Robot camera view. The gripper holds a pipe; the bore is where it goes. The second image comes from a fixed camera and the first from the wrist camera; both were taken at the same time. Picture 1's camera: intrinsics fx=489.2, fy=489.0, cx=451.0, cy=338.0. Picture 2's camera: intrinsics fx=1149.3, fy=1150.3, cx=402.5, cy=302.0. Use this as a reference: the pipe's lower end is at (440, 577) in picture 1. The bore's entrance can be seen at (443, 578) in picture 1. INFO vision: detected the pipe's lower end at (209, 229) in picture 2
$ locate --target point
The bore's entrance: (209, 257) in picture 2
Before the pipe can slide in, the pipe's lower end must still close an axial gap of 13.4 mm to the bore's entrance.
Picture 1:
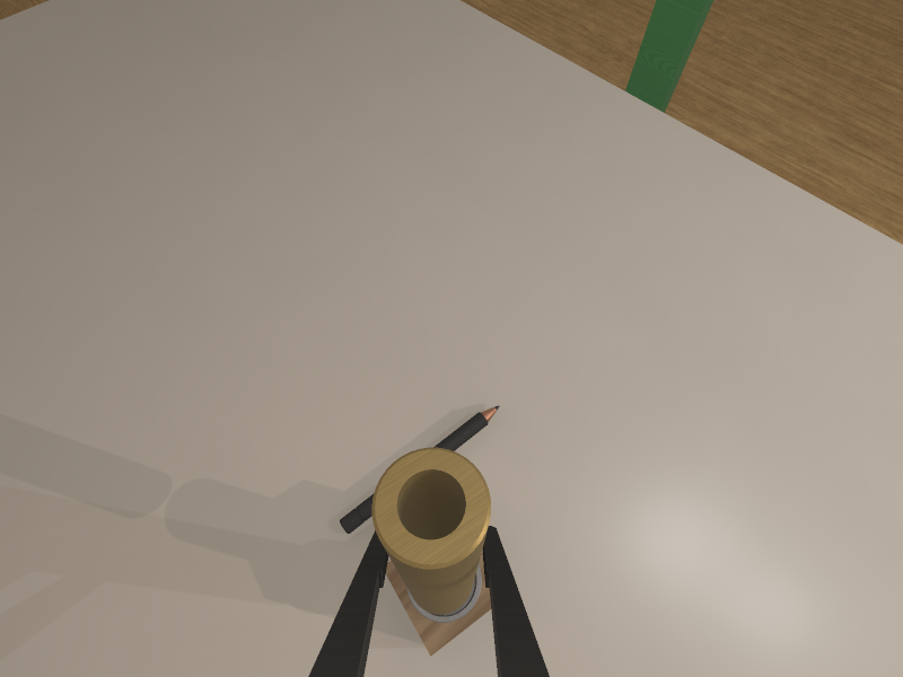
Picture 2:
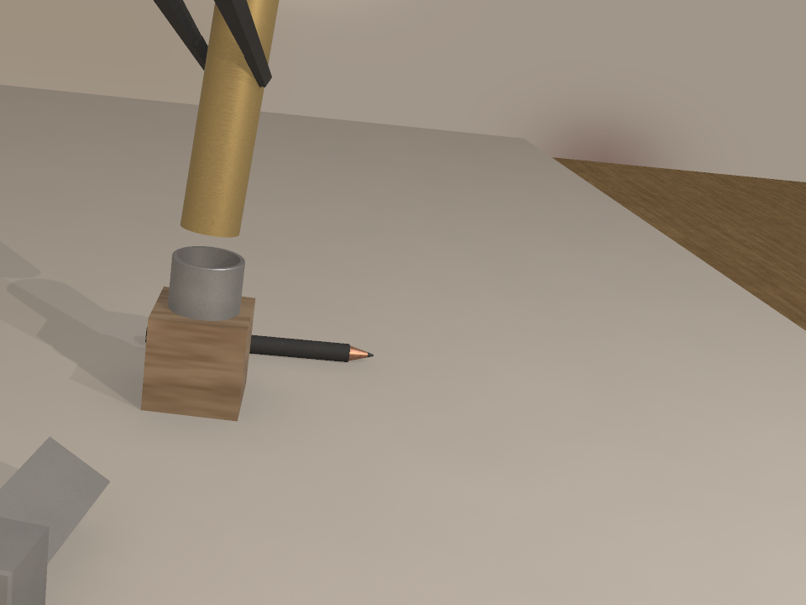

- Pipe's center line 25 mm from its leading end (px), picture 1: (439, 567)
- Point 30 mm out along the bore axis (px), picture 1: (442, 576)
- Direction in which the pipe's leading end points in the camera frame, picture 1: [0.00, 0.56, 0.83]
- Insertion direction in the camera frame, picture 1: [0.00, 0.47, 0.88]
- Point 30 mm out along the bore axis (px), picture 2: (214, 195)
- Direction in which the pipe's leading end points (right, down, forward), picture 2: [-0.20, 0.95, 0.24]
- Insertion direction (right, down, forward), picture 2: [-0.15, 0.93, 0.33]
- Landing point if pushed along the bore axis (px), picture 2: (207, 256)
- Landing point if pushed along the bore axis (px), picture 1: (441, 578)

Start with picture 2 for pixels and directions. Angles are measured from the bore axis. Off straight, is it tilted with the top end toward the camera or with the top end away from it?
Top away

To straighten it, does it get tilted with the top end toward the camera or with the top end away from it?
Top toward

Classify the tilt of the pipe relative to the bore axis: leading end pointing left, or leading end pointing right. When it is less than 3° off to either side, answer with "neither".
Left

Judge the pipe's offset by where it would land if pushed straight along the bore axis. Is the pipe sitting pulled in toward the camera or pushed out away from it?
Pushed out away from the camera, 0.8 mm.

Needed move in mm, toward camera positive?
0.8 mm

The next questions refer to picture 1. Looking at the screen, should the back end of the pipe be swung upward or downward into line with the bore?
downward

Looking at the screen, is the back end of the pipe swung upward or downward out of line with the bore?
upward

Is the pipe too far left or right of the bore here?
left

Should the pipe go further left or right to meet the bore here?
right
